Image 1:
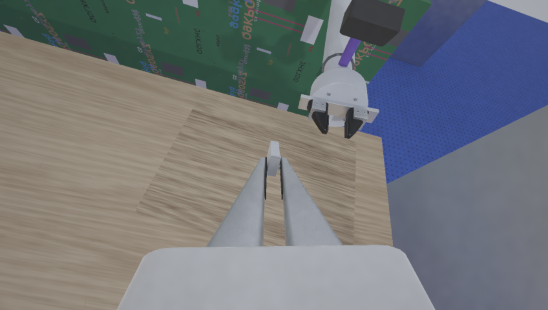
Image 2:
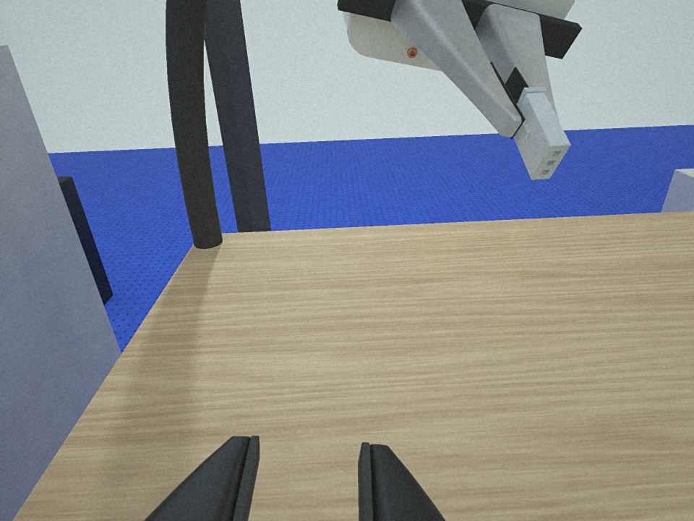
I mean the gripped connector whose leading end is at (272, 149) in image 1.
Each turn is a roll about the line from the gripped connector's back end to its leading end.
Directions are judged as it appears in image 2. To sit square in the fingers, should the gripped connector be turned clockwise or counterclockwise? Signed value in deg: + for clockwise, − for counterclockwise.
13.6
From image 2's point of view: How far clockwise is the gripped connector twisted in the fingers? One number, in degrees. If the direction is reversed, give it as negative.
-13.6
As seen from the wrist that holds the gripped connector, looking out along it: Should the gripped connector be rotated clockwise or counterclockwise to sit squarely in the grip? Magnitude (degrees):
counterclockwise, 13.6°
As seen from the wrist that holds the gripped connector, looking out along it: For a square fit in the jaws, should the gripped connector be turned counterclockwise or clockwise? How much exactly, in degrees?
counterclockwise, 13.6°
